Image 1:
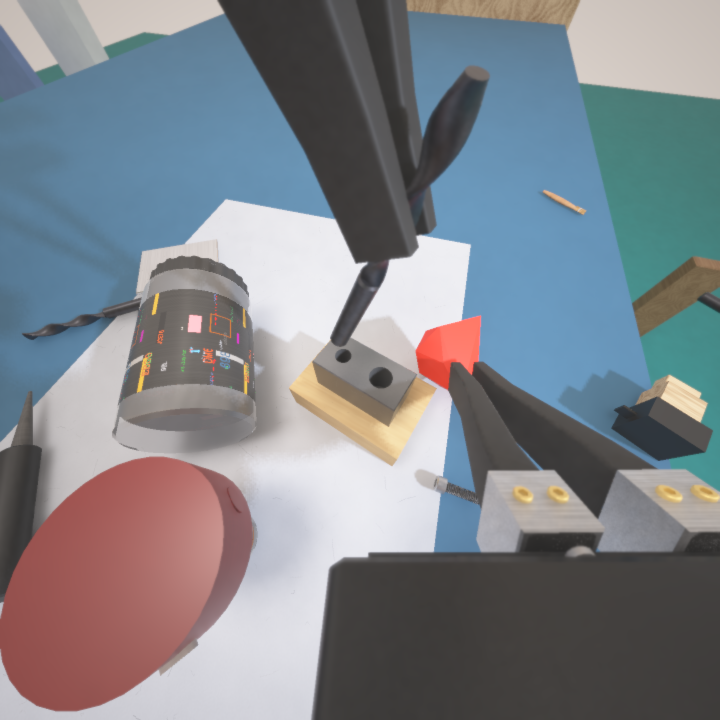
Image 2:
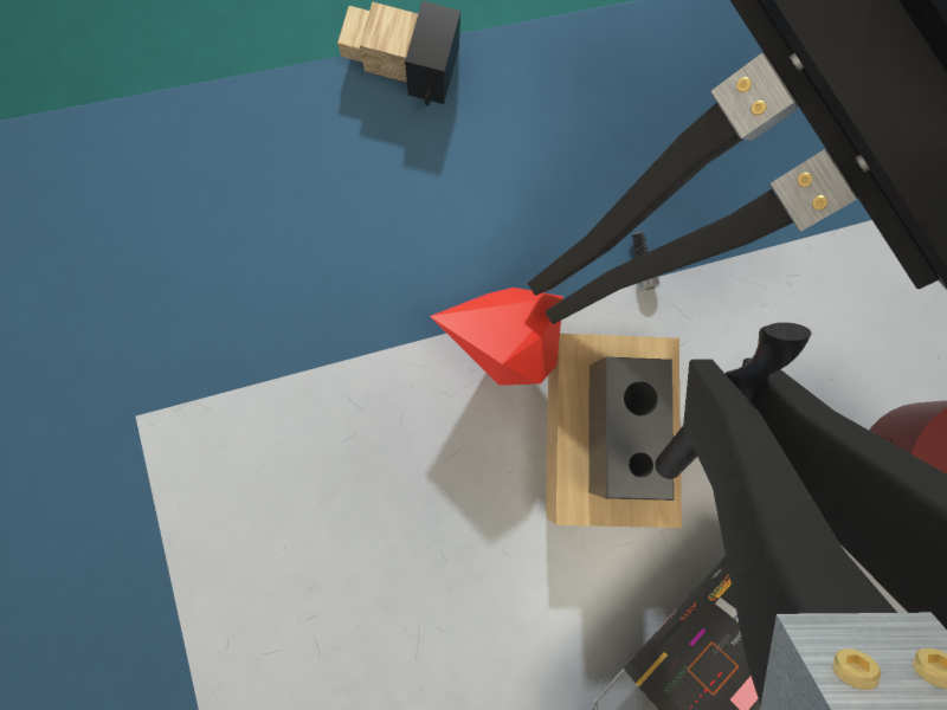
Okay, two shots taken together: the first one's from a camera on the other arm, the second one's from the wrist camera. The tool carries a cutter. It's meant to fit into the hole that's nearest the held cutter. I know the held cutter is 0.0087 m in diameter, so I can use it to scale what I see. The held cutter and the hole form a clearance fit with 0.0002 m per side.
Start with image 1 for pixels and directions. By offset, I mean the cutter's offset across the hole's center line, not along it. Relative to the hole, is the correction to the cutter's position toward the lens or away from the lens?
Away from the lens

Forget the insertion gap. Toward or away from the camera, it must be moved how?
Away from the camera

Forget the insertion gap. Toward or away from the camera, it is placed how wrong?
Too much toward the camera

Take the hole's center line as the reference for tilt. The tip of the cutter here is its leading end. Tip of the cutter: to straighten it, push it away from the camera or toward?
Toward

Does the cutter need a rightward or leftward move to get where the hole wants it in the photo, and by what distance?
Rightward, 2 mm

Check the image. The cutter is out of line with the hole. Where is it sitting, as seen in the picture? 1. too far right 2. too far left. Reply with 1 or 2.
2

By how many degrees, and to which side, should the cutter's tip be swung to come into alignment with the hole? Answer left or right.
17 degrees, right

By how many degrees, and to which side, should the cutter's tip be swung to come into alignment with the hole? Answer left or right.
17 degrees, right

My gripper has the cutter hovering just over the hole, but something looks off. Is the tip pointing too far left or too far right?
Too far left.
